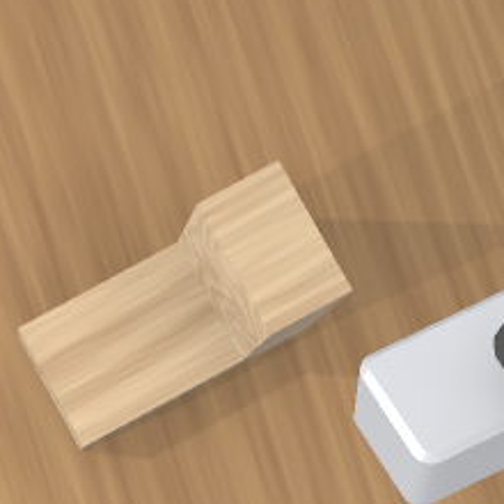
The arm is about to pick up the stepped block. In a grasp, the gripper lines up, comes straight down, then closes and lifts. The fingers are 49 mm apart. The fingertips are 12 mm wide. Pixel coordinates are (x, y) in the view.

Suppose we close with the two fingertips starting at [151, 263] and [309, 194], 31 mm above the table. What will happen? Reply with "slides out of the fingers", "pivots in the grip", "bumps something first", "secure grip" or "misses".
secure grip
